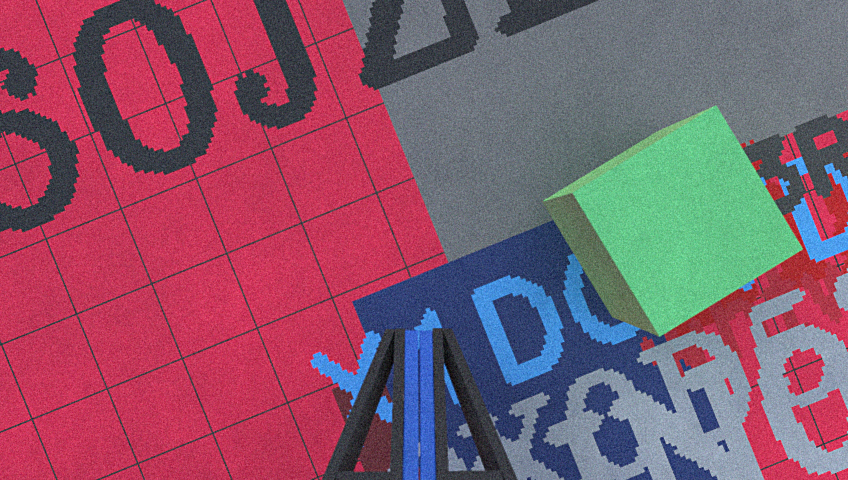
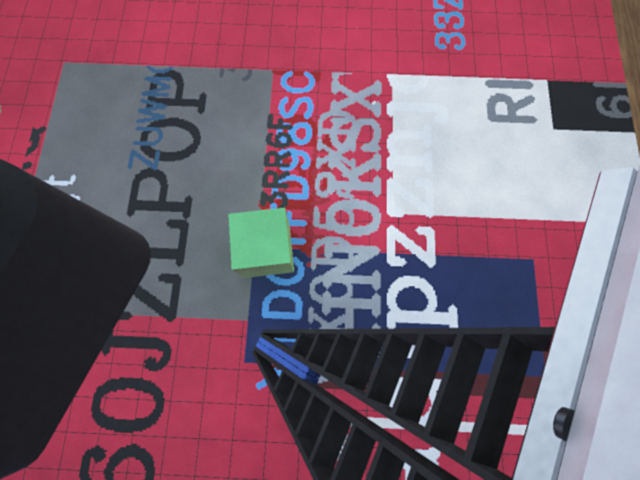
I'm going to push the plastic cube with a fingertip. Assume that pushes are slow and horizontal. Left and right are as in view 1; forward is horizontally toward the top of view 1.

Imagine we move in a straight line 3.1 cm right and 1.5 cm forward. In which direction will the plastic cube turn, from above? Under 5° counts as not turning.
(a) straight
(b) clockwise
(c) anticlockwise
a

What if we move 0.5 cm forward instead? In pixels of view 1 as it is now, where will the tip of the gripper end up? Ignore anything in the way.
[418, 312]

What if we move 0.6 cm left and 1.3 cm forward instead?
[382, 263]

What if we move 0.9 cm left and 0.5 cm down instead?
[363, 338]

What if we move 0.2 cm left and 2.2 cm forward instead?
[406, 208]

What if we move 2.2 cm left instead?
[284, 342]
